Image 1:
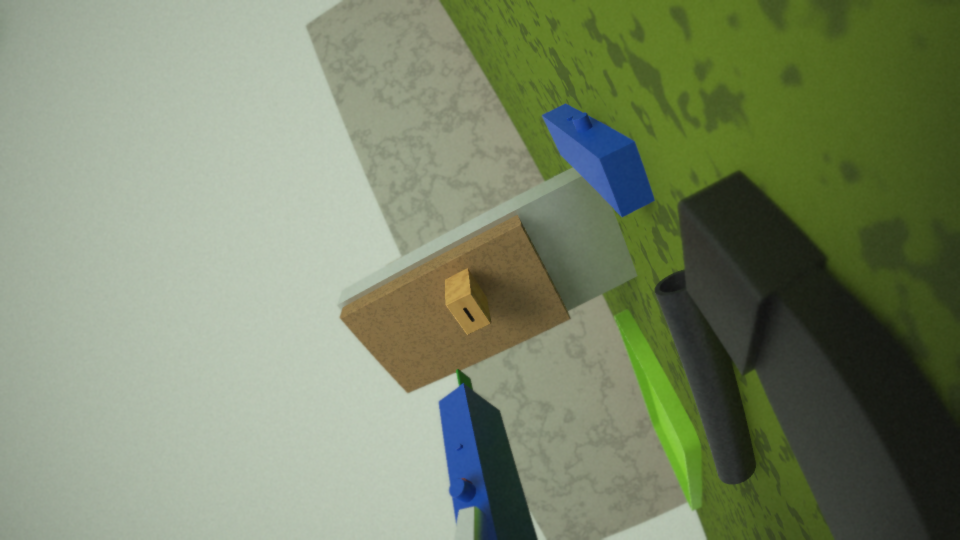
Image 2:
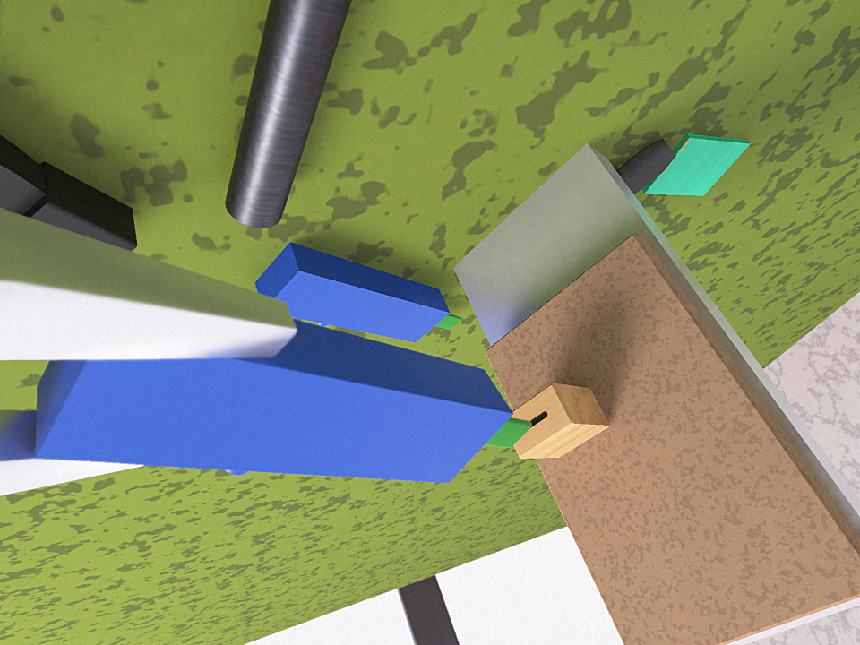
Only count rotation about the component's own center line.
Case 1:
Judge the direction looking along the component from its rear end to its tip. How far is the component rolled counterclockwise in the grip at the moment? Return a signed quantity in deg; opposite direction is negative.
12
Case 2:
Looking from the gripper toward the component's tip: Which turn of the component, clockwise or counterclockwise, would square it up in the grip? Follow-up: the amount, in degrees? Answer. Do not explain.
12° clockwise
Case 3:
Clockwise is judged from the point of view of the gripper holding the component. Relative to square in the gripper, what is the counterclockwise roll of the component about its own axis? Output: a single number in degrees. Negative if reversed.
12
